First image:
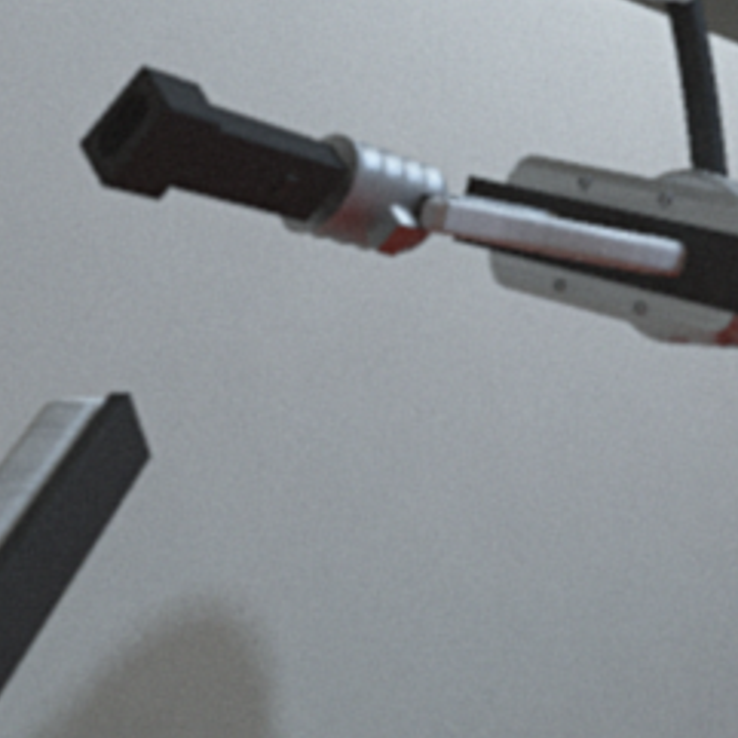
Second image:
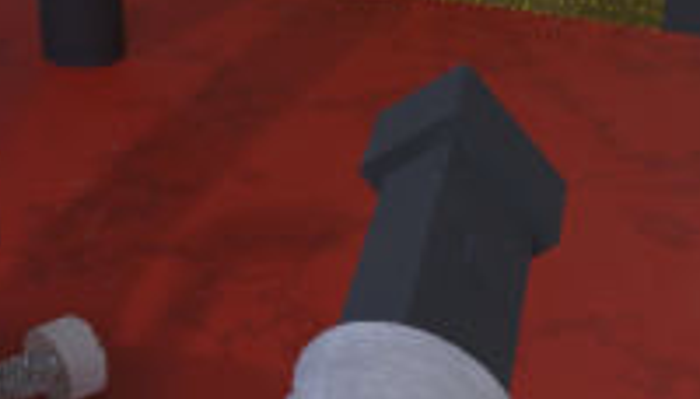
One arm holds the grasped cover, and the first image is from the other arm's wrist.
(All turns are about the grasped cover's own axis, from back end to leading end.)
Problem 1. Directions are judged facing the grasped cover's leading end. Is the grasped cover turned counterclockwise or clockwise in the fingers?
clockwise
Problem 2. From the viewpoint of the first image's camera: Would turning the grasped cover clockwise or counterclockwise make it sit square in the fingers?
counterclockwise
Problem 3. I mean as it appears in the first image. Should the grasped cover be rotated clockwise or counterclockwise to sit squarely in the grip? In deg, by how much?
counterclockwise, 31°
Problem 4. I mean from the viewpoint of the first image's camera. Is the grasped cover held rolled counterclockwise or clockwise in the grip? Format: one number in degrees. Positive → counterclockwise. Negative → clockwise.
-31
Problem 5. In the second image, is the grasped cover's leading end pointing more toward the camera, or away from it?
away
